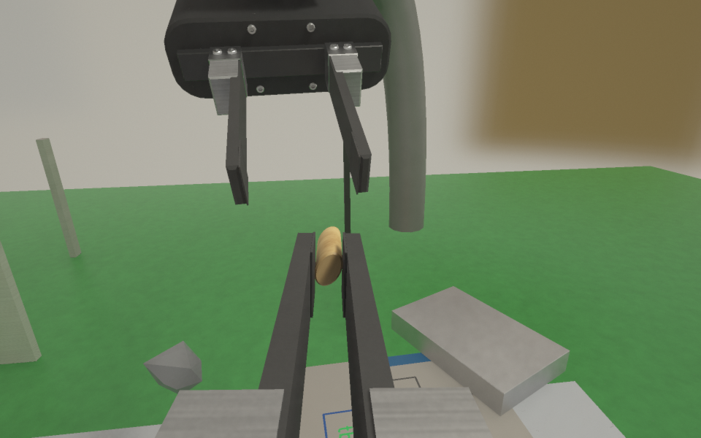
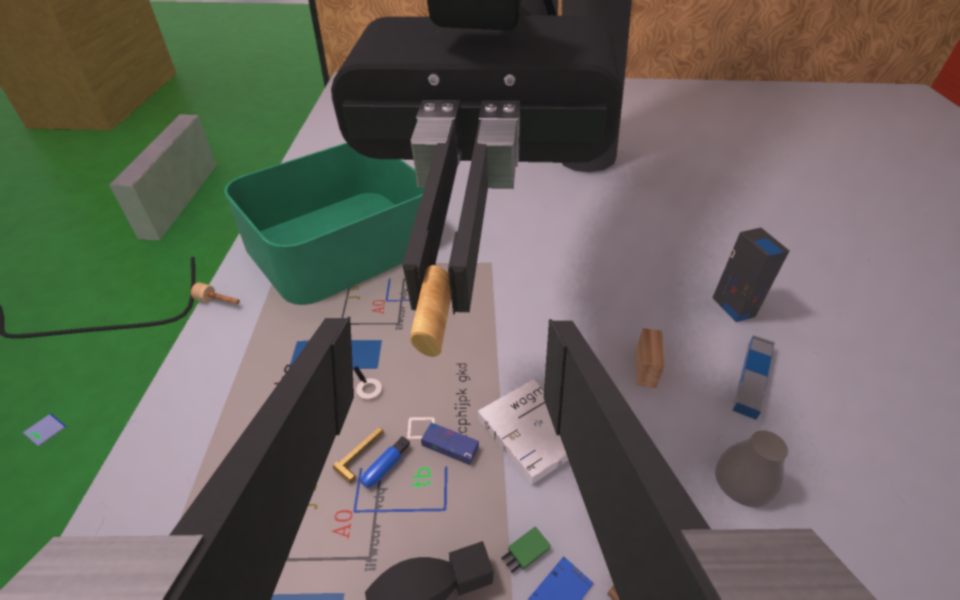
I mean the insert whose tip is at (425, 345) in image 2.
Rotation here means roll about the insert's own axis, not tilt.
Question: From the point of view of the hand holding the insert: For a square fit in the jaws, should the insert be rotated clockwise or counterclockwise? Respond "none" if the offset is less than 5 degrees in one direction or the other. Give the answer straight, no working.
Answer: Counterclockwise
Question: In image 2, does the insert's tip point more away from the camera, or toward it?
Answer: Toward
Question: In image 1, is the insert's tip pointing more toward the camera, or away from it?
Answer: Away
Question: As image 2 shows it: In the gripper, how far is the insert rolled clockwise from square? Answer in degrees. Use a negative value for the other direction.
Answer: -25
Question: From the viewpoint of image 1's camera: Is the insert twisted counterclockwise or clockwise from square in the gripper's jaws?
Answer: Clockwise
